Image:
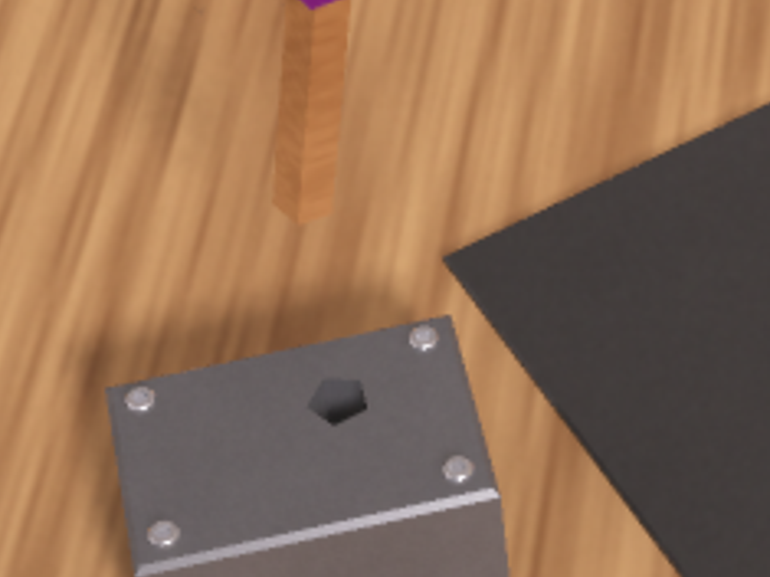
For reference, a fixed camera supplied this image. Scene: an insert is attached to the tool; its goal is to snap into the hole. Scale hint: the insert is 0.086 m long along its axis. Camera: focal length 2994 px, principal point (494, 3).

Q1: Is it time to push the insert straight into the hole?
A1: No. Tilt the insert's tail end 9° left and 3° farther from the camera, pivoting on its tip. Turn it 2° counterclockwise, as seen from its tail end. Shift the insert 6.8 mm closer to the camera. Then push it straight in.
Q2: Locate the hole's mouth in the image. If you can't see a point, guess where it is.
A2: (338, 400)
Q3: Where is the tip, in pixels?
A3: (303, 201)
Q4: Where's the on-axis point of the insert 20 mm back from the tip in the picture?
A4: (310, 113)
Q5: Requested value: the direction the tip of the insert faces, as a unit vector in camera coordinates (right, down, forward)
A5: [-0.10, 0.70, 0.71]
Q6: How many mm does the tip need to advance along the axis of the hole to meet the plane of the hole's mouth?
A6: 40.2 mm
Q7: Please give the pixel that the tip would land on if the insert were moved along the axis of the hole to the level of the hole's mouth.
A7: (331, 367)
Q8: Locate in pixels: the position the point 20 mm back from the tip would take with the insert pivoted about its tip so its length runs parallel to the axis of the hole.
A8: (288, 111)
